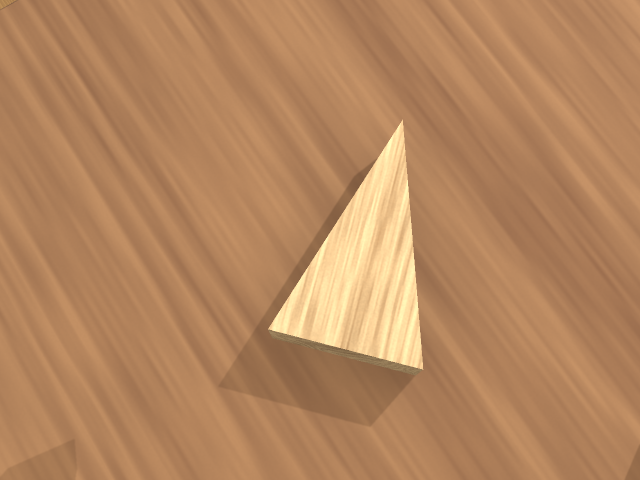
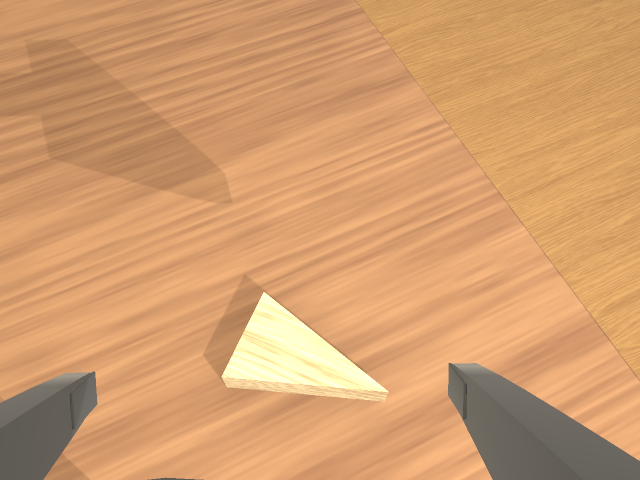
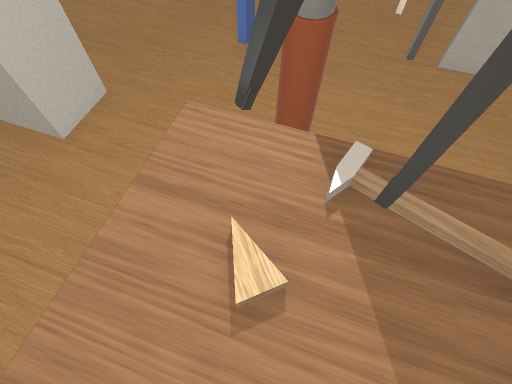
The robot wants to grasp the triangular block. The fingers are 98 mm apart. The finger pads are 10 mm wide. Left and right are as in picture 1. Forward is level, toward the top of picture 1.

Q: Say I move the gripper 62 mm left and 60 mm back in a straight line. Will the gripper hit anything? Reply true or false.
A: false
